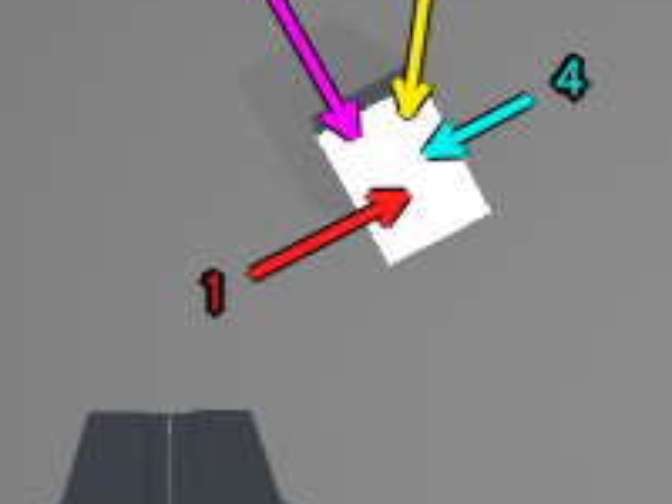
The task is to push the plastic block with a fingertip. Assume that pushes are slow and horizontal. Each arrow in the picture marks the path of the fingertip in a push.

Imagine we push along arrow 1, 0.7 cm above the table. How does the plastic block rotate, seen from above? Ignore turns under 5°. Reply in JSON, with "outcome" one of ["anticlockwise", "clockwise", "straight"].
{"outcome": "anticlockwise"}
